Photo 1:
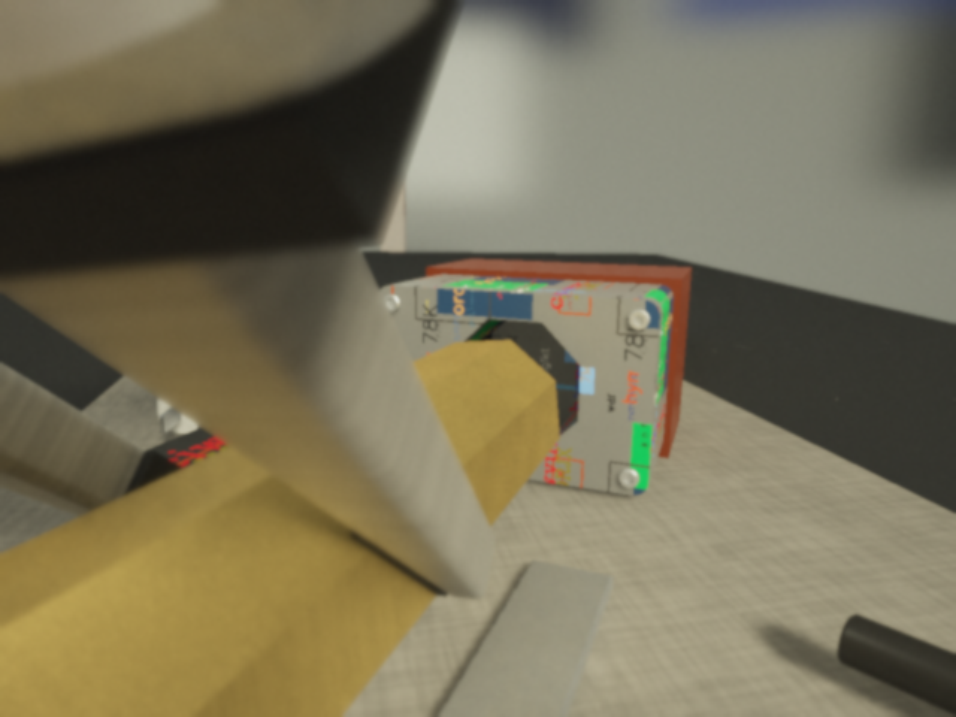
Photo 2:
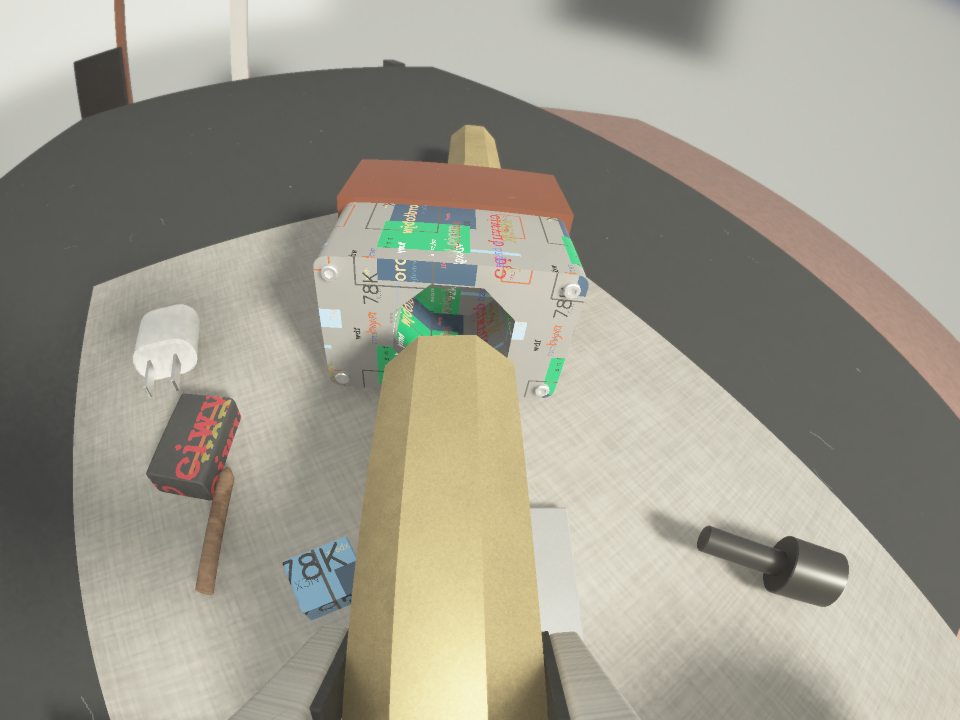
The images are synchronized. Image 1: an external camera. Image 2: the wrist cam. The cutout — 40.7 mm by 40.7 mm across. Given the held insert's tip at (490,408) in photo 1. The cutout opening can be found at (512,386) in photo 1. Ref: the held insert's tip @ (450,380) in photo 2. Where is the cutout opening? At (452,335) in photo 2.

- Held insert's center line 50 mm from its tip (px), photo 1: (411,472)
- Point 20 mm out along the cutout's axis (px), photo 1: (490,403)
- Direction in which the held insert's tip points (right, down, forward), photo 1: [0.36, -0.20, 0.91]
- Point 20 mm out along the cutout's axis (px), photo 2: (451,377)
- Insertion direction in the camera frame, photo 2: [-0.03, -0.69, 0.73]
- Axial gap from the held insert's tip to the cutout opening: 19.7 mm
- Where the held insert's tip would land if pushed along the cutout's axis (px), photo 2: (451,338)
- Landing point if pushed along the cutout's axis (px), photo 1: (512,391)
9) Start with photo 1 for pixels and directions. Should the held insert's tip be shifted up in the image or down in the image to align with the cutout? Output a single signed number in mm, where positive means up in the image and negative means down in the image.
1.5
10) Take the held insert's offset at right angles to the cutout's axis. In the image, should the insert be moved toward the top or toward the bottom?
Top
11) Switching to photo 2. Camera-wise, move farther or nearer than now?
Nearer
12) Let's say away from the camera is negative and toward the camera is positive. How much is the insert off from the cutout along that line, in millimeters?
-1.5 mm
